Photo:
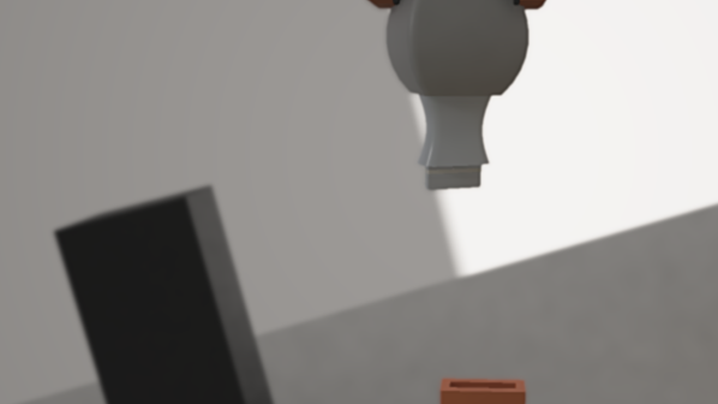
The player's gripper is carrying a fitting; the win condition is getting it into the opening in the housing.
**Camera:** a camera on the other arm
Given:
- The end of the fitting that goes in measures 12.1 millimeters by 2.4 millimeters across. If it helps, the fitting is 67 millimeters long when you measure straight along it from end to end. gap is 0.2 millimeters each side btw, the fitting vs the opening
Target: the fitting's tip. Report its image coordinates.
x=453, y=188
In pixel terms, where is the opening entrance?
x=482, y=385
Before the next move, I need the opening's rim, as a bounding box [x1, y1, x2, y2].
[449, 381, 516, 388]
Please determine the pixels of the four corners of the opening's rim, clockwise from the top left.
x=450, y=381, x=515, y=382, x=516, y=388, x=449, y=387
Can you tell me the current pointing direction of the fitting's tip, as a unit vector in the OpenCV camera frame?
[-0.03, 0.99, 0.14]
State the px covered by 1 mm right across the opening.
5.3
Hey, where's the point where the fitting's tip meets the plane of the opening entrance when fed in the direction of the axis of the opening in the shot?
x=451, y=348
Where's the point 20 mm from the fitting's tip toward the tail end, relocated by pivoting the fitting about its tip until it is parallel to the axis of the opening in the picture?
x=454, y=93
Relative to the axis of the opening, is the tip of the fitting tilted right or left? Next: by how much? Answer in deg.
1° left
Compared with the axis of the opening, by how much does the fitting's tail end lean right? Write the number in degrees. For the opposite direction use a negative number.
+1
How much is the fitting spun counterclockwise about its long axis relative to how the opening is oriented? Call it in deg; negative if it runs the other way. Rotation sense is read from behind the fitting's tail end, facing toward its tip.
+24
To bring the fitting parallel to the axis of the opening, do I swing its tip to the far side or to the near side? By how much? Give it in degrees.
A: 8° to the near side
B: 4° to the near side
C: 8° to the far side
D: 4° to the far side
B
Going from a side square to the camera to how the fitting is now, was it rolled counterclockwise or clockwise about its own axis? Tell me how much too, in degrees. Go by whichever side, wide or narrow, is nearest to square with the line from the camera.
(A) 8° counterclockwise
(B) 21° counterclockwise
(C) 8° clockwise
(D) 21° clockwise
B
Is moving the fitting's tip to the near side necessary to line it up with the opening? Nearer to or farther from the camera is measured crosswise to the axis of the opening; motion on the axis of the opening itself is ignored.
yes
